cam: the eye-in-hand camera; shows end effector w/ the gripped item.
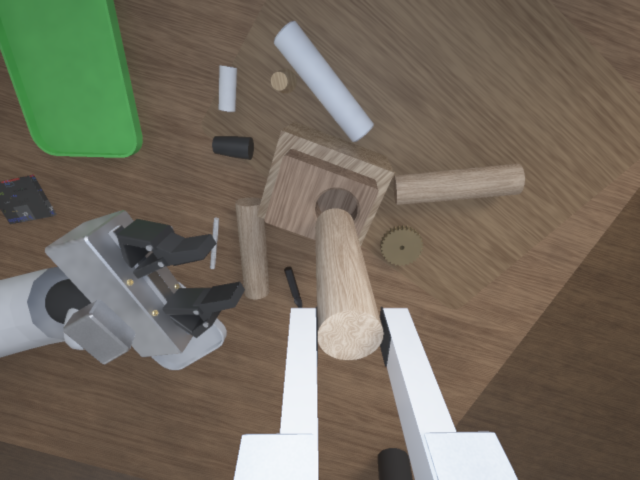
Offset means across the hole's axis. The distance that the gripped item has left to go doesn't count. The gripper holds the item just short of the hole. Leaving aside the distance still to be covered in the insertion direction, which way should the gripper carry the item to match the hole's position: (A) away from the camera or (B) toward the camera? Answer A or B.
B

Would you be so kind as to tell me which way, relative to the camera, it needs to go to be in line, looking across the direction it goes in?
Toward the camera

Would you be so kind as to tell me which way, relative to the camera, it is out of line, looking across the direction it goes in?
Away from the camera

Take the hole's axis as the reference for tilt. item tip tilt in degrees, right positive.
-6
